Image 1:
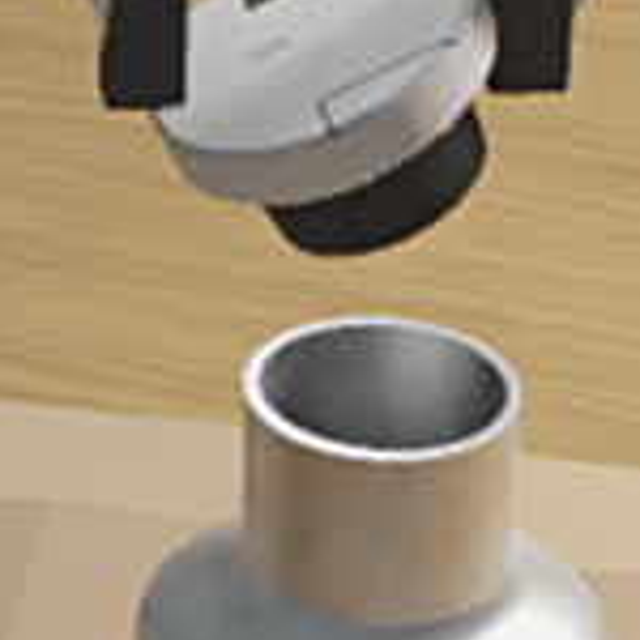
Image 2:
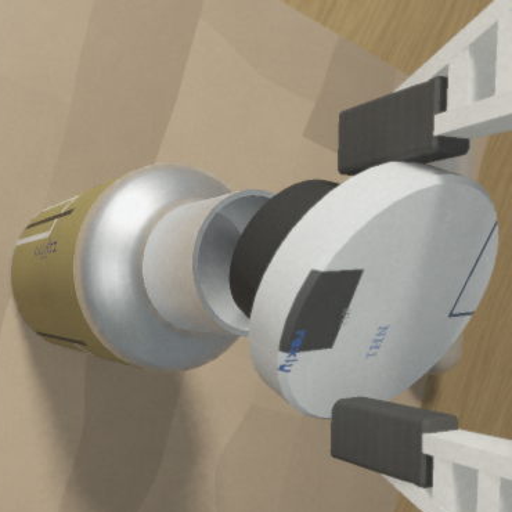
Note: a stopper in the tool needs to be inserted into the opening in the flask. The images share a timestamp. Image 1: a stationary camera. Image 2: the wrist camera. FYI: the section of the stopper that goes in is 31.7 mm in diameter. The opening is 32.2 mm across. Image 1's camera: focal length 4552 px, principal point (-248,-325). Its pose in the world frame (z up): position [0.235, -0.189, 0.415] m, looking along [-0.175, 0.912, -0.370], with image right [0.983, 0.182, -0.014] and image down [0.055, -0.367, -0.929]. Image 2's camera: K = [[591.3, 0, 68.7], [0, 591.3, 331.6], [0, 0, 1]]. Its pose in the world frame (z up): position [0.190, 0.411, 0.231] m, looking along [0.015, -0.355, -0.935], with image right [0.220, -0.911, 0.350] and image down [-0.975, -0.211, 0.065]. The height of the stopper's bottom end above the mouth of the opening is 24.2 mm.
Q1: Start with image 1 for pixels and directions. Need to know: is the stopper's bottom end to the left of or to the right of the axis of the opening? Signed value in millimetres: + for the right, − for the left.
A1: -1
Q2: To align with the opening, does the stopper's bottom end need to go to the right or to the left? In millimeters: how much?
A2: 1 mm right
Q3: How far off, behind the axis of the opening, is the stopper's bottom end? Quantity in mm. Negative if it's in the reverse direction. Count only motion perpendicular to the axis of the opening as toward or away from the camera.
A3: 10
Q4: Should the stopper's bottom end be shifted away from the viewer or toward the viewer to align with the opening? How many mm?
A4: 10 mm toward
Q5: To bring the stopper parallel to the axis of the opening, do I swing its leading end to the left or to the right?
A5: left
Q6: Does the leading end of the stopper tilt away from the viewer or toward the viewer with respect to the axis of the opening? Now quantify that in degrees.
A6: 10° away
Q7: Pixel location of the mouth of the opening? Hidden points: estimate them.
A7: (382,386)
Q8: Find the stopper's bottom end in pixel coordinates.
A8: (380,180)
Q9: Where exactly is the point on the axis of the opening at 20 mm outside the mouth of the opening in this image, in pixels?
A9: (388,248)
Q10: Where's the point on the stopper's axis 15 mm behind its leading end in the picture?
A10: (334,92)
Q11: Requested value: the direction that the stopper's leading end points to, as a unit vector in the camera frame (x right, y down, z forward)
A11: [0.45, 0.79, 0.42]
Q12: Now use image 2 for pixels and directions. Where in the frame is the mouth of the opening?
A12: (255,263)
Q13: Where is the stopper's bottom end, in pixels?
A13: (292,253)
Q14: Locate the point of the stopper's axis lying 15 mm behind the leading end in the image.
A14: (351,287)
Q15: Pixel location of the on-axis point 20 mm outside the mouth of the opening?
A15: (318,259)
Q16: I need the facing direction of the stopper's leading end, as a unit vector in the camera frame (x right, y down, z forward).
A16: [-0.39, -0.49, 0.78]
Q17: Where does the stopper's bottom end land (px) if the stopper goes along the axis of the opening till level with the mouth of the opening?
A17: (219,260)
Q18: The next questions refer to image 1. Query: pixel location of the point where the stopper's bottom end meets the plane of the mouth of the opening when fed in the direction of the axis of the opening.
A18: (373,345)
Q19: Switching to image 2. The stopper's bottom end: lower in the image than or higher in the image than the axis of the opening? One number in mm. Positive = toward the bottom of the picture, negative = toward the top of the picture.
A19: -2
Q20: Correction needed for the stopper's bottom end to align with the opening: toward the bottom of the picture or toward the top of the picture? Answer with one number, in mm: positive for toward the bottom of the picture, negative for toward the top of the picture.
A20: 2
